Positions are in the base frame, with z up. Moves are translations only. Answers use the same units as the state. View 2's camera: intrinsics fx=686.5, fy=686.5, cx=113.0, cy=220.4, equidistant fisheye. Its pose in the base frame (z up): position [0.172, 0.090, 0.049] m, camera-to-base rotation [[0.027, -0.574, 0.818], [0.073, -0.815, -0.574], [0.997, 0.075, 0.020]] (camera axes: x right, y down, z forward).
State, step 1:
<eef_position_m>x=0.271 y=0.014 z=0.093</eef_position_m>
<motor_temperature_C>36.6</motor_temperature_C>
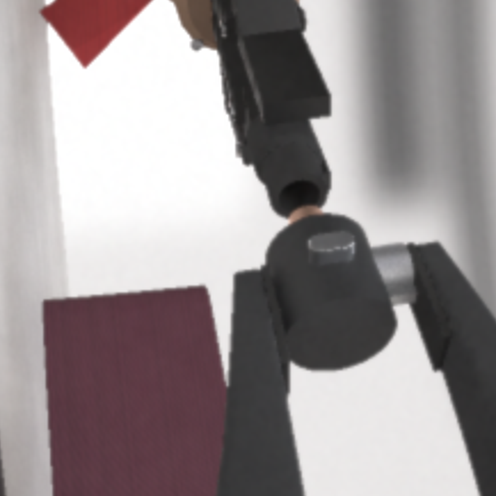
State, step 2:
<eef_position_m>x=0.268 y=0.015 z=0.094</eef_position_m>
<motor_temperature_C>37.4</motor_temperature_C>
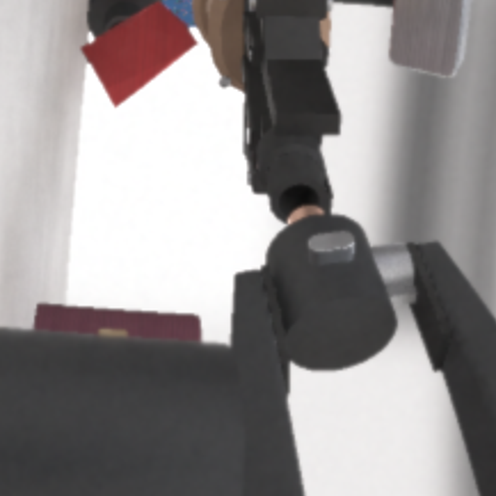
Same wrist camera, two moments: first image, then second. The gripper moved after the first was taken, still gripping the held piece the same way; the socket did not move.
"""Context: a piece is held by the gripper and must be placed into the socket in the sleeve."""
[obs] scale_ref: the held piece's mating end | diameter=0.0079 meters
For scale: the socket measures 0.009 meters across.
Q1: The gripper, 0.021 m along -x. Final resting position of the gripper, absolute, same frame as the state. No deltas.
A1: x=0.247 y=0.015 z=0.094
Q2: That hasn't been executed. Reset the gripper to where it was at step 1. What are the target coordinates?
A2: x=0.271 y=0.014 z=0.093
